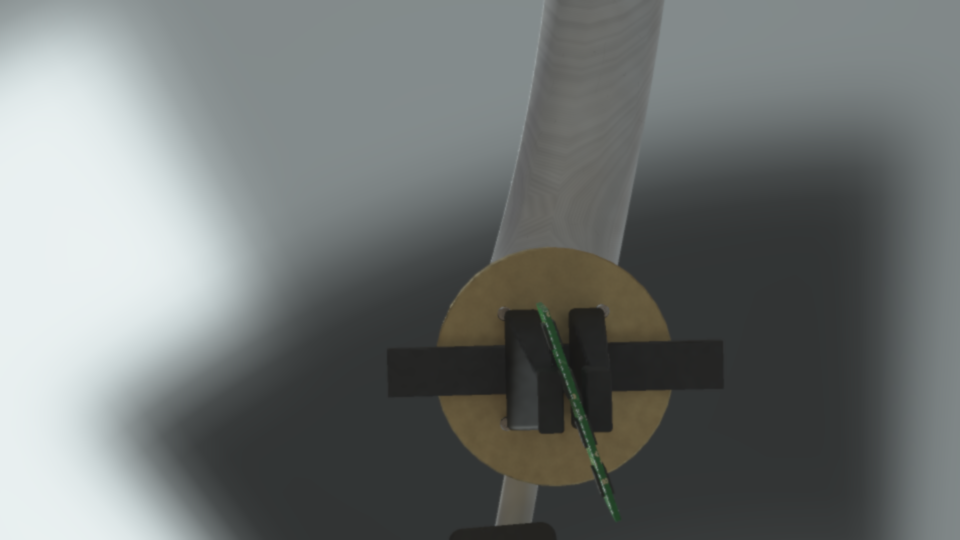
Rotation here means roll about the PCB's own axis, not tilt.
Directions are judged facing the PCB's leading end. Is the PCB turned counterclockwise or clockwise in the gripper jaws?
Counterclockwise
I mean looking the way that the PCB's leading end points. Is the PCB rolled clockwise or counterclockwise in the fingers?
Clockwise
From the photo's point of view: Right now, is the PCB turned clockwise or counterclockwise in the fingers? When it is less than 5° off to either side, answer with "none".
Counterclockwise
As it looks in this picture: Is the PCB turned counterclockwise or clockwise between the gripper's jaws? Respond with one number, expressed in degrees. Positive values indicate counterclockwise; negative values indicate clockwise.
18
